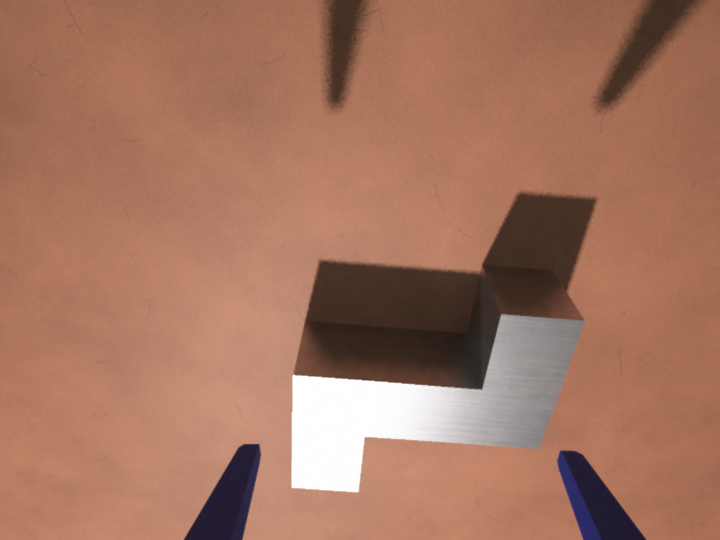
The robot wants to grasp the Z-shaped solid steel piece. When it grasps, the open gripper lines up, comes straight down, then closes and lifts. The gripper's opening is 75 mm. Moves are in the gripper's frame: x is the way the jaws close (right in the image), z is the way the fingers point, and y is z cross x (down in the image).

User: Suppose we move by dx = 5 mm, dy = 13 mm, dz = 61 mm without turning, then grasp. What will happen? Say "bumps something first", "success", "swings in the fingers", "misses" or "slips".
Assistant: bumps something first

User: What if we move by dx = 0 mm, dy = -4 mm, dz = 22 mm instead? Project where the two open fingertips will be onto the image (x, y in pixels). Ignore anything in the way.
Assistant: [273, 378] and [537, 383]

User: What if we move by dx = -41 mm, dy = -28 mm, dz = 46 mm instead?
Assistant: [149, 265] and [391, 268]

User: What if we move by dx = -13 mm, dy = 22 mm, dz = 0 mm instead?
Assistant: [221, 504] and [495, 511]

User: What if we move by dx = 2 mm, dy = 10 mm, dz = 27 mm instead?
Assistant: [287, 402] and [531, 406]

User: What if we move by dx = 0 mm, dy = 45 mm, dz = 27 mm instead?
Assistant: [288, 477] and [508, 482]

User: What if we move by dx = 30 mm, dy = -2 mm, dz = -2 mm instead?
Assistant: [380, 453] and [689, 459]
